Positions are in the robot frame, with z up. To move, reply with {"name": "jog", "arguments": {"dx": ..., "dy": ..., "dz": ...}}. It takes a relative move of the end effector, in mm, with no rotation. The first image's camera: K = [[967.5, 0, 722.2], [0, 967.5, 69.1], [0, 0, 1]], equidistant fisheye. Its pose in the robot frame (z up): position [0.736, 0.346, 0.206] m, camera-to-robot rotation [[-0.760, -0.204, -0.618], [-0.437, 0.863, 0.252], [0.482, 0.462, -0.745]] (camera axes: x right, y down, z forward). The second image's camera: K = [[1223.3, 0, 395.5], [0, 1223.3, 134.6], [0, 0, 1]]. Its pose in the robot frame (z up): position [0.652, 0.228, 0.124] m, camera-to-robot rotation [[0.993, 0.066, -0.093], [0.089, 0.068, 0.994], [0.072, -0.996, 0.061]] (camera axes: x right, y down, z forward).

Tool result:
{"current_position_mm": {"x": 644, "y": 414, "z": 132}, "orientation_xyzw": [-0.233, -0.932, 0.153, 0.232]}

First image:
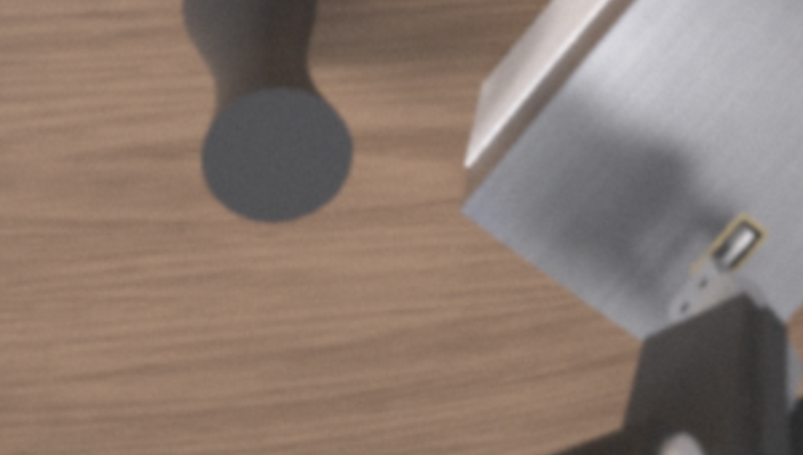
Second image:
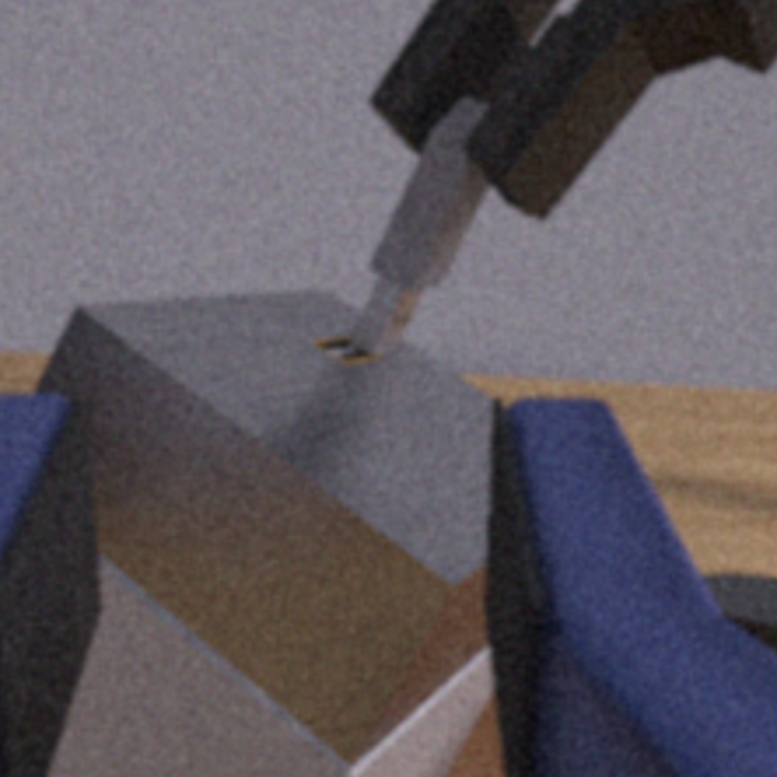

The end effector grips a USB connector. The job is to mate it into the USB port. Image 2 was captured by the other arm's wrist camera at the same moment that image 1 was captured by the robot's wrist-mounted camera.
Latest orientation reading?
[-0.233, -0.932, 0.153, 0.232]
